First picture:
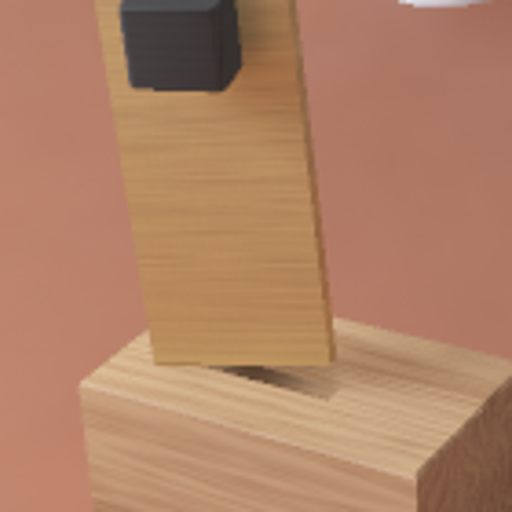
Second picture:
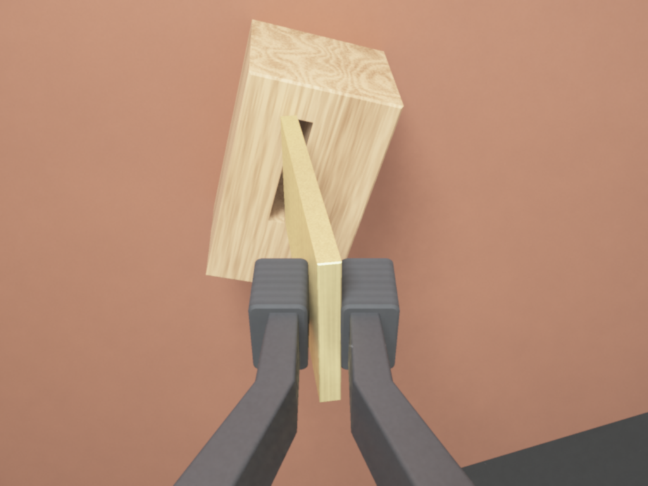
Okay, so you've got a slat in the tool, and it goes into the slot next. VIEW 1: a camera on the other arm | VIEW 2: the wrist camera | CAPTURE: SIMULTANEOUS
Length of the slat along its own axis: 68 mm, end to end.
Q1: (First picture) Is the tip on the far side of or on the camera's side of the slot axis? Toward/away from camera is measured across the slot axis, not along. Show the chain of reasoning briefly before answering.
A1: The first picture: tip at (244, 361), slot at (252, 372)
The second picture: tip at (290, 172), slot at (289, 174)
Let g be the gap along the axis, d the offset away from the first picture's camera, and s the offset to the right in the first picture
s ≈ -1.3 mm
In the first picture it looks 2.0 mm out along the axis: 0.86 g + 0.5 d = 2.0
In the second picture it looks 0.3 mm across the axis (right is positive): 0.95 d + 0.31 s = 0.3
Solving: g = 1.9 mm, d = 0.7 mm
=> Far side
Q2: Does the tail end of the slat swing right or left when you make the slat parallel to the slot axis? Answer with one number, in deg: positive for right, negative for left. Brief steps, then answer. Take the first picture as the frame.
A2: Tip at (244, 361)
30 mm back along its center line: (222, 199)
If it were straight, that would be at (234, 205)
The difference has a component of 11.8 px left
At about 5.95 px/mm, that's 11.8 / 5.95 = 2.0 mm
Its tail end leans asin(2.0 / 30) = 4° that way, so its tip points right
=> 4
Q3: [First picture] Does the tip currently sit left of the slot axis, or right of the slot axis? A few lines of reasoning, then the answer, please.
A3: Tip at (244, 361), slot at (252, 372)
Gap along the axis ≈ 1.9 mm
Pushed straight in, it lands at (245, 370)
Its miss has a component of 7.6 px left
Scale that way ≈ 5.67 px/mm
Offset = 7.6 / 5.67 = 1.3 mm
=> Left
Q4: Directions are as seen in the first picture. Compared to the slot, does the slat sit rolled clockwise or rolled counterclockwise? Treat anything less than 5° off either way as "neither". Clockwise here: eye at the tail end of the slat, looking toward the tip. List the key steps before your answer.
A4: Across its tip, its midline runs from (158, 360) to (333, 361)
Matched to the slot, that would run from (169, 350) to (323, 372)
So it's rolled about 15° counterclockwise
=> Counterclockwise
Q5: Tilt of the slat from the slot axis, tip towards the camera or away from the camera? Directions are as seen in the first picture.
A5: Towards
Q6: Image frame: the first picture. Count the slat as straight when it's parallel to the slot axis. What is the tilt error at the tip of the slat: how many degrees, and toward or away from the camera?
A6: 6° toward the camera
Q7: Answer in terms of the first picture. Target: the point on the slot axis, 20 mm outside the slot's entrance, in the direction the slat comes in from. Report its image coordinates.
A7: (246, 270)
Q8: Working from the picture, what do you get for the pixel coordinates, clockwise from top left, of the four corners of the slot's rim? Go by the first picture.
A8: (167, 357), (182, 345), (341, 387), (327, 400)
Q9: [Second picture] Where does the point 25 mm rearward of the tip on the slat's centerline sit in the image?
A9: (301, 218)
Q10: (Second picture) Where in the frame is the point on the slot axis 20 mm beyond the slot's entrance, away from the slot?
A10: (291, 216)
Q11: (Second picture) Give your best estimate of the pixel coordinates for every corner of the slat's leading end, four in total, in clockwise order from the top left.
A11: (280, 116), (296, 114), (300, 224), (285, 225)
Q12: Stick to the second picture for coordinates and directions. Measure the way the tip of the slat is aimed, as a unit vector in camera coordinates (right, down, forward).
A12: [-0.15, -0.53, 0.84]
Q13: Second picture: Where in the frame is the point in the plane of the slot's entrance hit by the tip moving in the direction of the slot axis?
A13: (290, 169)
